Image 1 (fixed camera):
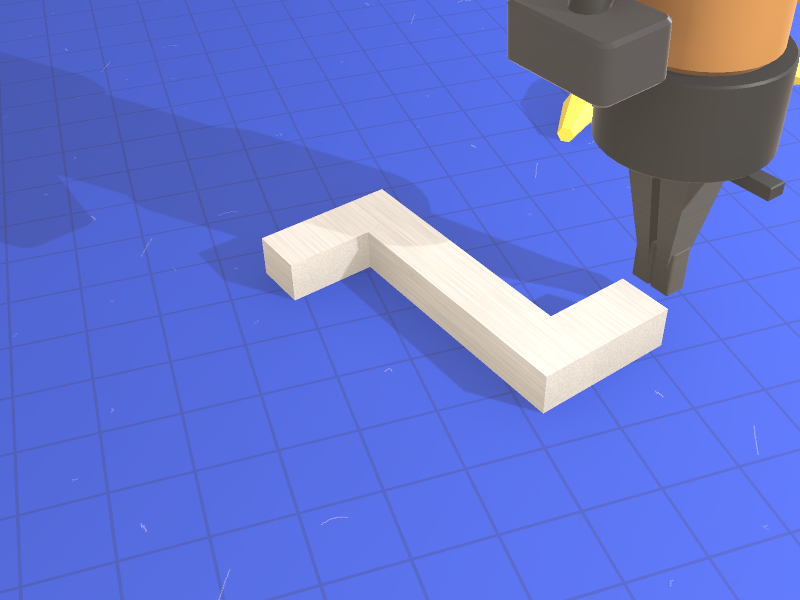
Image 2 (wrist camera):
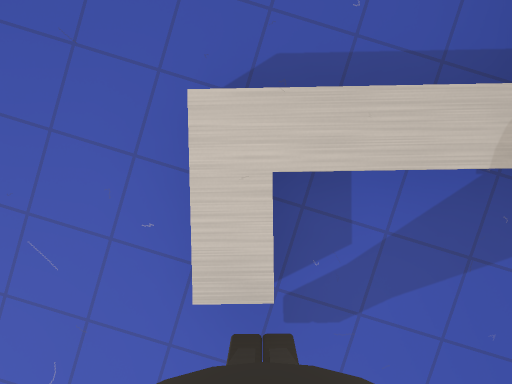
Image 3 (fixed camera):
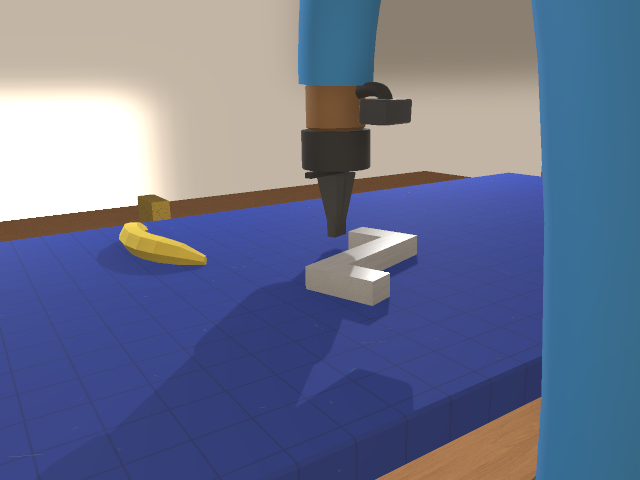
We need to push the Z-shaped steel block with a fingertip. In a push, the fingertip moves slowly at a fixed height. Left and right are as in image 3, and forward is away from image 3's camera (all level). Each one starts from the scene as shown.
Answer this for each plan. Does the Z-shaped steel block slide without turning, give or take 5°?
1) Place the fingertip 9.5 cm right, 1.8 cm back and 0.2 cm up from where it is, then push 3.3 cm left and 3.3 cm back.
Yes
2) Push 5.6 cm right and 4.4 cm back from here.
No
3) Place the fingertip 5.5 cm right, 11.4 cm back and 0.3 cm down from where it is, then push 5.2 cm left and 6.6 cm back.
No
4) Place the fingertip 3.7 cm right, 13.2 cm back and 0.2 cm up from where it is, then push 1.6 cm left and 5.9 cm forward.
Yes
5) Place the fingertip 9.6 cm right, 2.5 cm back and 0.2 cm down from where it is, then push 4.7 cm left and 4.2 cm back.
Yes
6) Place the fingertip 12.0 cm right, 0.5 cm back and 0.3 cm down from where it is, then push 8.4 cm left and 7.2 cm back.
Yes
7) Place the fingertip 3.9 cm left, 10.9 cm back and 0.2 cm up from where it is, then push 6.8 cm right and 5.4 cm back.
No
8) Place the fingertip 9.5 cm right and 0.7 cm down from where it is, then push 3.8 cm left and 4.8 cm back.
Yes
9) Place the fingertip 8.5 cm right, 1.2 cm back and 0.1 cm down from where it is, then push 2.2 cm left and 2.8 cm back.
Yes
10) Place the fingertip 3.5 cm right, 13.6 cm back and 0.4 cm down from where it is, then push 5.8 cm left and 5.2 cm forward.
No
